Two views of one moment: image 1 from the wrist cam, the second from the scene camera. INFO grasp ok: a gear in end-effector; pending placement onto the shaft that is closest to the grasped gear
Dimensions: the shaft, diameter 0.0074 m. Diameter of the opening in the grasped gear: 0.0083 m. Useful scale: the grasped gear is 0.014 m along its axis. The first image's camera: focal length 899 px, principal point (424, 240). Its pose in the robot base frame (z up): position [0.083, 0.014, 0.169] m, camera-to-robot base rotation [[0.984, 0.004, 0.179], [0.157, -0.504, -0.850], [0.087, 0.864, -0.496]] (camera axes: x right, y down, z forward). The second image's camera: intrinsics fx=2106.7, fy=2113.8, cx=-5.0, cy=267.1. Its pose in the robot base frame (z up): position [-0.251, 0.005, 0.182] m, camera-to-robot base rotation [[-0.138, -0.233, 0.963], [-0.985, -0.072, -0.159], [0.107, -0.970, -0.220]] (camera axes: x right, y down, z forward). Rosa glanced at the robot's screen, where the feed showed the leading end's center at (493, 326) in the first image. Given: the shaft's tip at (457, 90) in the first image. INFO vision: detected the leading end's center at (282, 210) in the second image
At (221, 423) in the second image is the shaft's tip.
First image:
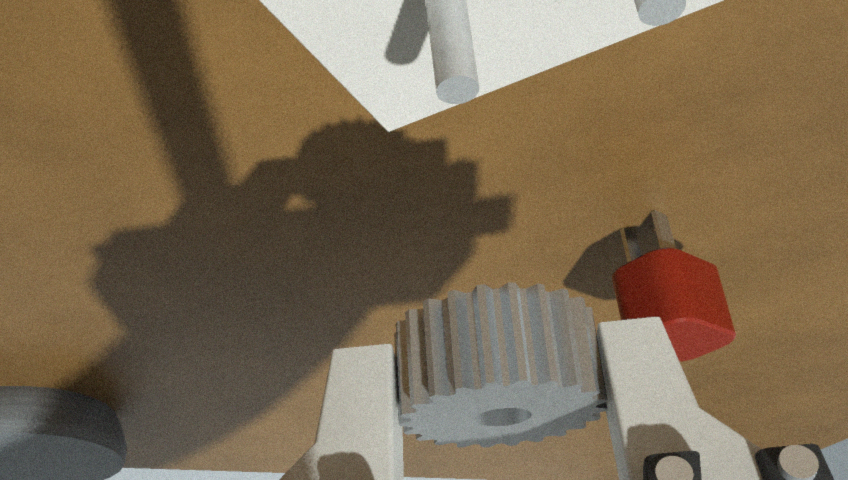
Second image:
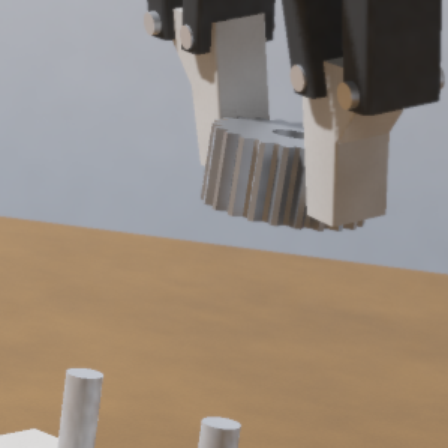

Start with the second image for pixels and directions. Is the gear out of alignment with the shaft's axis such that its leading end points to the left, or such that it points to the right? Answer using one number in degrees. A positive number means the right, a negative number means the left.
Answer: -1
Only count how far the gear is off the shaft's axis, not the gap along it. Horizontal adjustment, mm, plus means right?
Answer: -5.8 mm
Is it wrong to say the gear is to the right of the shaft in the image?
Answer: No
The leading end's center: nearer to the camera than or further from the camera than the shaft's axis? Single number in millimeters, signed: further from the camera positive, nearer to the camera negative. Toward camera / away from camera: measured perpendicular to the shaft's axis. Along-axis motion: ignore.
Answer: 4.3
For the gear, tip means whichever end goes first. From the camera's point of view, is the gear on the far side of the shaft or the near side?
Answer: The far side
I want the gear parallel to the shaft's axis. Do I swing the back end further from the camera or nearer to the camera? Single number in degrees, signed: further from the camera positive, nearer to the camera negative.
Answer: 1
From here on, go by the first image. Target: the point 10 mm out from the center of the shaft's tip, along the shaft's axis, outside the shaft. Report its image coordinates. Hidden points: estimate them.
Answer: (464, 138)
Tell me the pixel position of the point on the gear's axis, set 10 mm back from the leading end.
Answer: (499, 389)
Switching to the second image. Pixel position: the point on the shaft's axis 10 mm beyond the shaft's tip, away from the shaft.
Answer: (228, 371)
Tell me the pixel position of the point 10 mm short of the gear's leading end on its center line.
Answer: (290, 157)
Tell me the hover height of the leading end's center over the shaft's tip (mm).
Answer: 40.7
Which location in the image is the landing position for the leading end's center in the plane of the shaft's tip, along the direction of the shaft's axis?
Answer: (252, 421)
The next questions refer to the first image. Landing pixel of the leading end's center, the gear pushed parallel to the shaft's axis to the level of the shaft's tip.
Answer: (464, 115)
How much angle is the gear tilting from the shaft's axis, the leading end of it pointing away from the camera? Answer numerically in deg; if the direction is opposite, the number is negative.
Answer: -1
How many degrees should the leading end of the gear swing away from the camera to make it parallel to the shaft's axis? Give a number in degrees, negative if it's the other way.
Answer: 1
